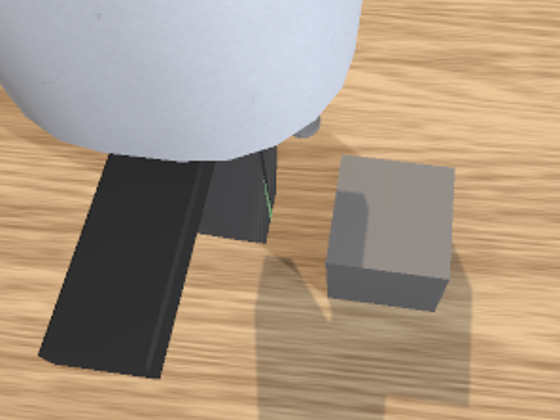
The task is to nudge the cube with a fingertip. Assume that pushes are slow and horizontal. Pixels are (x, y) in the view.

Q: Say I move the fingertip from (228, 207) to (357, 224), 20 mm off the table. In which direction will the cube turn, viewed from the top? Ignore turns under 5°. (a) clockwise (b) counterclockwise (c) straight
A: c
